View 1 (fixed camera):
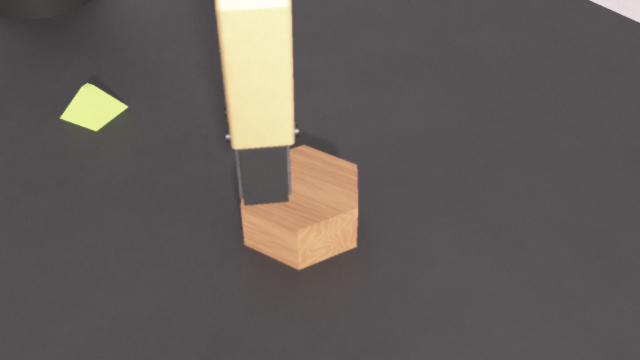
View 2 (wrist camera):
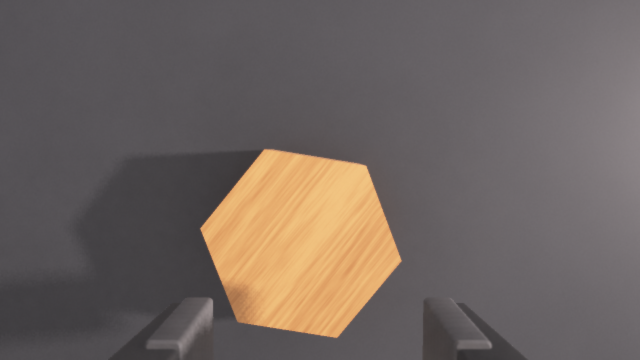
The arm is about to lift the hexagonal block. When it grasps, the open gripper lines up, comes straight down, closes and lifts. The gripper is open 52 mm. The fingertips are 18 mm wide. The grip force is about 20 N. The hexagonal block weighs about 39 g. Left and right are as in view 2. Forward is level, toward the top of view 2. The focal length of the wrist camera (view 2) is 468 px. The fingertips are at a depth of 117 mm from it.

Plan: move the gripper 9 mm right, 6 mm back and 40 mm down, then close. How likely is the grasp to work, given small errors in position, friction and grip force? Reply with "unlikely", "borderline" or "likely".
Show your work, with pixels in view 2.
Open fingertips: (268, 307) and (423, 307)
Their height above the table: 13 mm
Way in: a finger hits the hexagonal block at (262, 290).
Answer: unlikely
